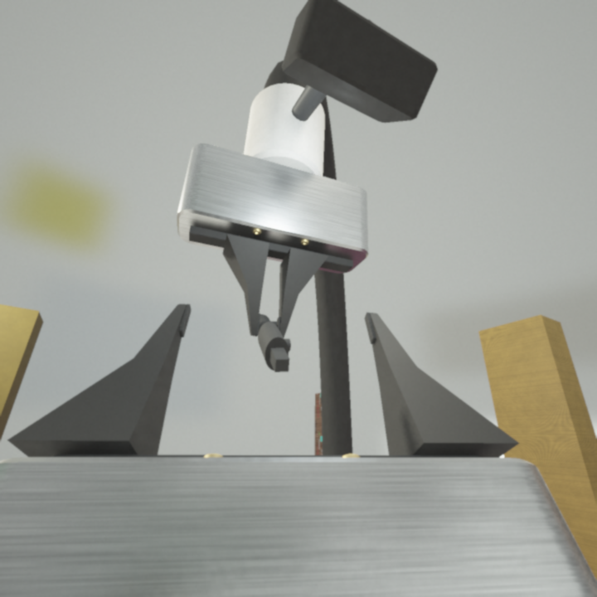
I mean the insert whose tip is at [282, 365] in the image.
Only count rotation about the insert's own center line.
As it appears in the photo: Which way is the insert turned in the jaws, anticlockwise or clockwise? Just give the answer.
Anticlockwise

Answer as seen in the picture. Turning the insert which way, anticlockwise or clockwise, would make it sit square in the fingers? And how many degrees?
Clockwise, 8°
